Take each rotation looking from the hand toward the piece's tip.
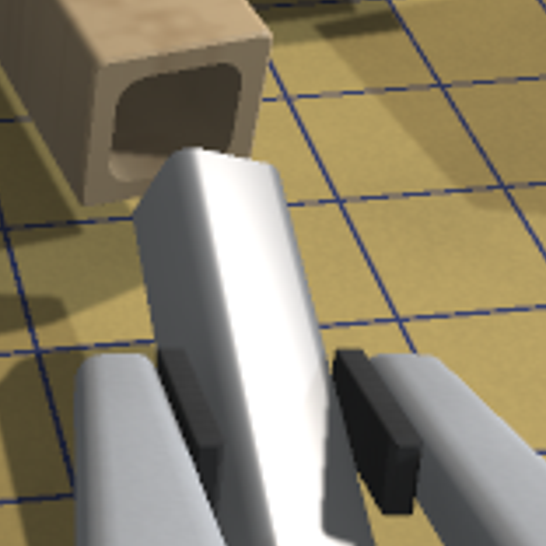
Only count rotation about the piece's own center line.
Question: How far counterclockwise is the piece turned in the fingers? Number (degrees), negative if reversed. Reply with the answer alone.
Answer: -18
